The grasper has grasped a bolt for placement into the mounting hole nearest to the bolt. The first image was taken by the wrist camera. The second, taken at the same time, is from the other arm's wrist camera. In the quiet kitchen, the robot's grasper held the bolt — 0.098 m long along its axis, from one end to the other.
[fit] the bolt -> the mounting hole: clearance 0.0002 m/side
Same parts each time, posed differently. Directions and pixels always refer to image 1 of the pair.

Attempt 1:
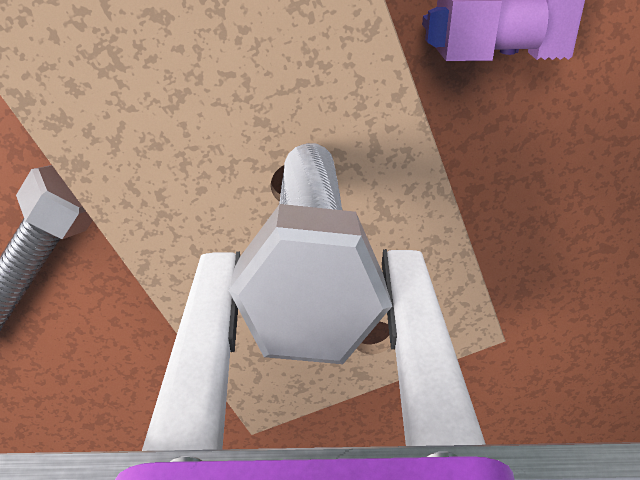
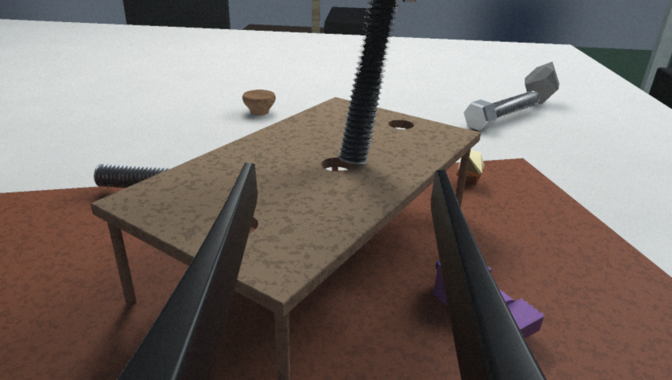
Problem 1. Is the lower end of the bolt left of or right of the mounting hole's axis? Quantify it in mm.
right, 5.0 mm
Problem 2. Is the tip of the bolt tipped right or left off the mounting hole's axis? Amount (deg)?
right, 3°
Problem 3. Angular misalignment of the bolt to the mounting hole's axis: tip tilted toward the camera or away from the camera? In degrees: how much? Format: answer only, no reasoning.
away, 14°
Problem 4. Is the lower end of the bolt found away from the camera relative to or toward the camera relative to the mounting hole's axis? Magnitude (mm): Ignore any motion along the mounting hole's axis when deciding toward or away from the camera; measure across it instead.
toward, 6.4 mm
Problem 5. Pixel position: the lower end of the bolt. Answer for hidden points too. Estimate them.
(309, 167)
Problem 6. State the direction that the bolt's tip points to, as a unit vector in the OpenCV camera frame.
[-0.02, -0.34, 0.94]

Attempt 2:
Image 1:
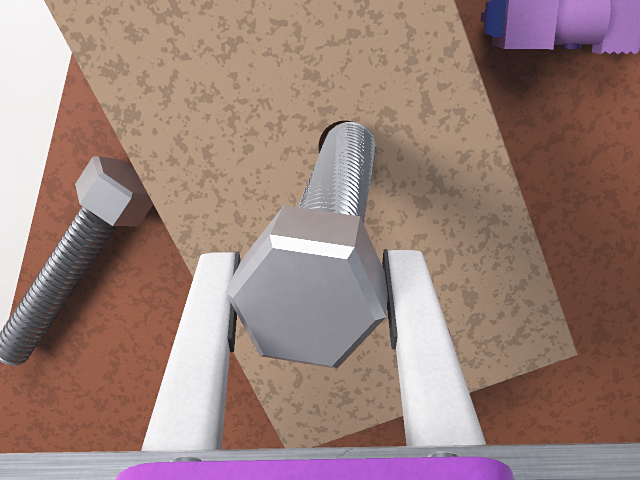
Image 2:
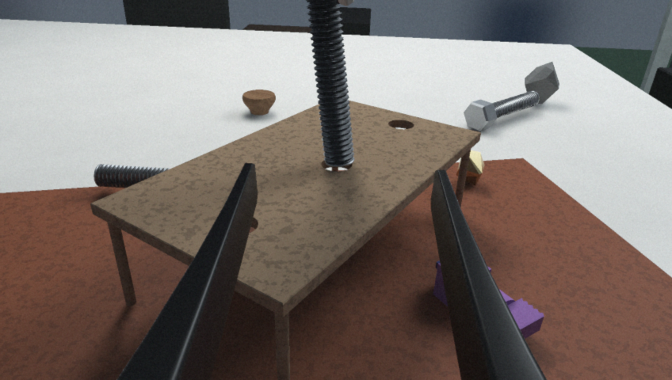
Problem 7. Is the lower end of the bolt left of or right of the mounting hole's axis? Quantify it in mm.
right, 1.7 mm
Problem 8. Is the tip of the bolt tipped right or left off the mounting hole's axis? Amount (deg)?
right, 6°
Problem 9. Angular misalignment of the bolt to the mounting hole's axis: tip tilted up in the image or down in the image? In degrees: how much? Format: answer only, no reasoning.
up, 5°
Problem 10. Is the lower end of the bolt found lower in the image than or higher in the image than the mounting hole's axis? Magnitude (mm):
higher, 0.6 mm
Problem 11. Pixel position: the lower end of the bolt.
(350, 146)
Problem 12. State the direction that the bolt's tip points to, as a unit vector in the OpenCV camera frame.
[0.12, -0.41, 0.90]

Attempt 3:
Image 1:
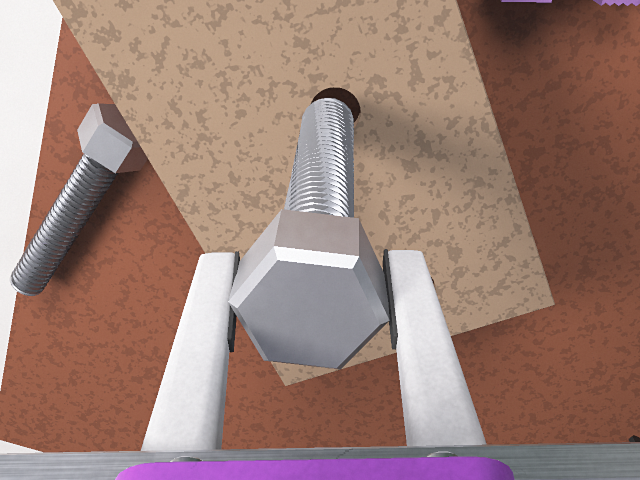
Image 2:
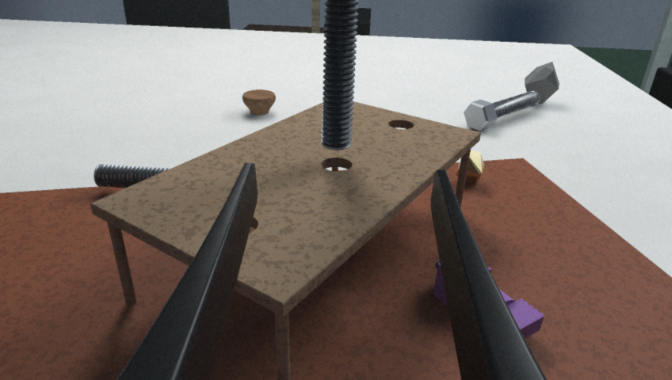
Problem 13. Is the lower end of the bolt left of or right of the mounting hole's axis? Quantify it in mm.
left, 1.9 mm
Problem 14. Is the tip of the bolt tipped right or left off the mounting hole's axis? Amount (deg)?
0°
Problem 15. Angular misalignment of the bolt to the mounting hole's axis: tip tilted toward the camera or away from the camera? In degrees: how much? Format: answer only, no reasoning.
0°
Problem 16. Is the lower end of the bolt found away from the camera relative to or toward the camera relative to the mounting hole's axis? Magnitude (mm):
toward, 0.4 mm
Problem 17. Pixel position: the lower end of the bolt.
(327, 122)
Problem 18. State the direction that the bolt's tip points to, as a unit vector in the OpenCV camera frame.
[0.04, -0.50, 0.87]
